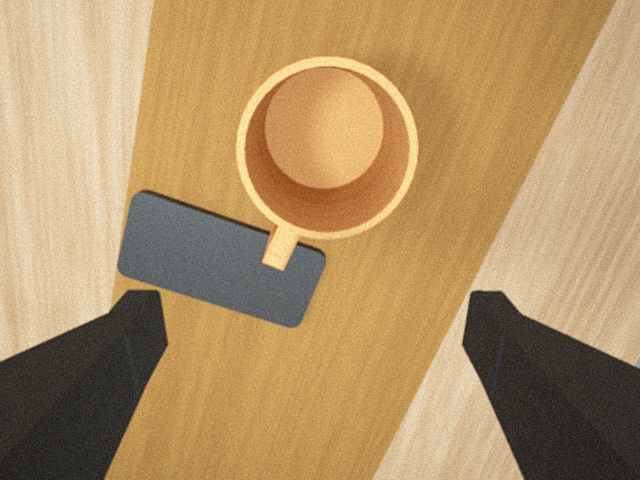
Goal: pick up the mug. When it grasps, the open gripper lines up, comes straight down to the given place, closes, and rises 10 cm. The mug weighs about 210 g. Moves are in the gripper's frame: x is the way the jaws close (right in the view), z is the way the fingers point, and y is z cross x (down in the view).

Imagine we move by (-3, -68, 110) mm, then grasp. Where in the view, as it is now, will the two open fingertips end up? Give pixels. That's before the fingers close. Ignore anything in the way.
(221, 57) and (400, 59)

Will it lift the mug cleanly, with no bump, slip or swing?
No

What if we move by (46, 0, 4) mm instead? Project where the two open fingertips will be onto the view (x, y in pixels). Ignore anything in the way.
(332, 310) and (621, 311)

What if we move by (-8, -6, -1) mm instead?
(131, 300) and (440, 301)
